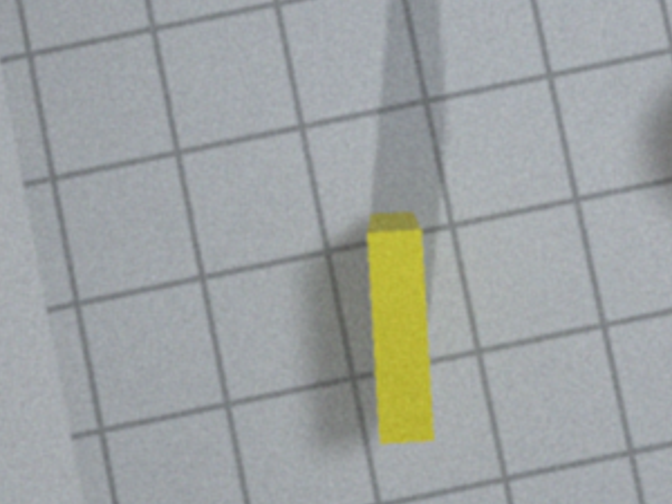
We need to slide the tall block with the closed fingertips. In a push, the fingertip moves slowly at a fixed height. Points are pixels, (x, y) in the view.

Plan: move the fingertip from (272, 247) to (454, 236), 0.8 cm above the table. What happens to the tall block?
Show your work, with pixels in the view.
In the view, it goes mostly right.
The center of mass is at (398, 313). Projected to the push's height, it's at (396, 299).
The push's line passes above the center of mass.
Pushing right, above the center of mass, turns it clockwise.
Answer: It slides, and turns clockwise by about 50° (seen from above).
